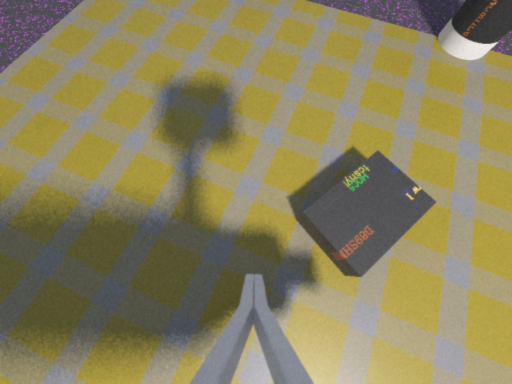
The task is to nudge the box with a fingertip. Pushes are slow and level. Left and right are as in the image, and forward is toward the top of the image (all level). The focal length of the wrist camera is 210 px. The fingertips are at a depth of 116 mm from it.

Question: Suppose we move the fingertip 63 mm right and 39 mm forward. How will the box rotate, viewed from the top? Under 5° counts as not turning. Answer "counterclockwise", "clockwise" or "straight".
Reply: straight

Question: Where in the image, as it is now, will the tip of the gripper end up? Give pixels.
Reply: [356, 215]

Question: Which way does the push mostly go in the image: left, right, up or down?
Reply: right
